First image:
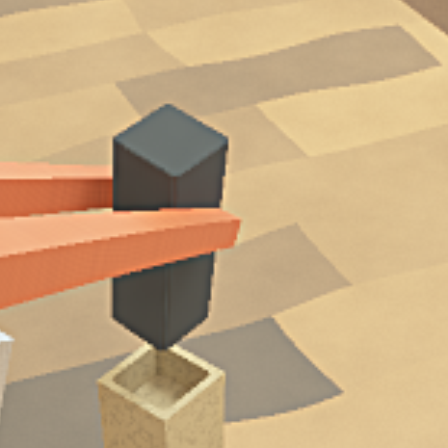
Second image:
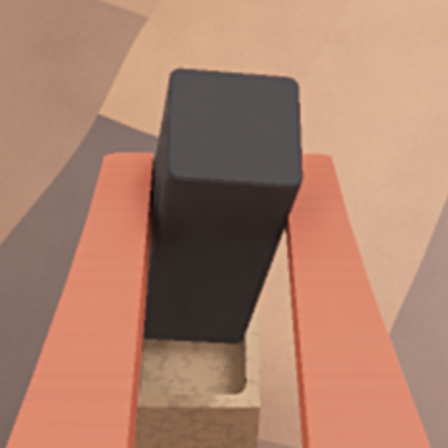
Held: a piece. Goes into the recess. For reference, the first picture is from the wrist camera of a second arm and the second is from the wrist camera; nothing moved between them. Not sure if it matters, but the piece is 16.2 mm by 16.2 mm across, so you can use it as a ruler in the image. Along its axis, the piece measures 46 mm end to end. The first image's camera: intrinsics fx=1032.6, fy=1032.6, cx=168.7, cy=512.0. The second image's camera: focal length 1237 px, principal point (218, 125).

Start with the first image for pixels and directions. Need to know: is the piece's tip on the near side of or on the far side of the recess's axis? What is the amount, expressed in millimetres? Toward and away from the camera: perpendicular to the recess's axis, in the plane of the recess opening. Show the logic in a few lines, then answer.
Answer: The first image: tip at (160, 317), recess at (161, 376)
The second image: tip at (191, 292), recess at (192, 345)
Let g be the gap along the axis, d the offset away from the first image's camera, and s the offset to the right in the first image
s ≈ 0.3 mm
In the first image it looks 13.1 mm out along the axis: 0.75 g + 0.67 d = 13.1
In the second image it looks 0.1 mm across the axis (right is positive): -0.65 d + 0.76 s = 0.1
Solving: g = 17.3 mm, d = 0.2 mm
Final answer: 0.2 mm to the far side
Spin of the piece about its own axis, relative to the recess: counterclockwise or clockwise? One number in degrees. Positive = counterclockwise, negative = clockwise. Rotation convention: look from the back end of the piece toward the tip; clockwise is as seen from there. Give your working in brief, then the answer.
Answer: Across its tip, its midline runs from (133, 299) to (187, 335)
Matched to the recess, that would run from (133, 299) to (187, 335)
So it's rolled about 0°
Final answer: 0
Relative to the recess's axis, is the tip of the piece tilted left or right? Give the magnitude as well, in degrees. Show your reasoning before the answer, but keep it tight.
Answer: Tip at (160, 317)
30 mm back along its center line: (166, 208)
If it were straight, that would be at (155, 198)
The difference has a component of 11.4 px right
At about 4.99 px/mm, that's 11.4 / 4.99 = 2.3 mm
Its back end leans asin(2.3 / 30) = 4° that way, so its tip points left
Final answer: 4° left
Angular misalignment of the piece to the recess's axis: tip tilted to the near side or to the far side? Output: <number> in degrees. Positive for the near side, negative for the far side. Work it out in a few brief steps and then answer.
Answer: If it were straight, the piece would be seen about 52° from end-on
It's seen about 45° from end-on
Its back end leans 52 - 45 = 7° to the near side, so its tip points to the far side
Final answer: -7
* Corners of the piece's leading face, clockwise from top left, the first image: (108, 317), (157, 281), (211, 316), (163, 355)
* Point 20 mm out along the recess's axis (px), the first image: (158, 308)
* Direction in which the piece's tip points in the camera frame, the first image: [-0.05, 0.56, 0.82]
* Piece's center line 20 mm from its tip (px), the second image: (207, 229)
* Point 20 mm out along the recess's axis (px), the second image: (190, 287)
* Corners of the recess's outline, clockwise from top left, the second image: (141, 297), (245, 297), (246, 395), (137, 395)
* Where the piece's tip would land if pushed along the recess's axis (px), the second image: (193, 342)
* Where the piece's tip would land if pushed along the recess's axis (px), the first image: (162, 375)
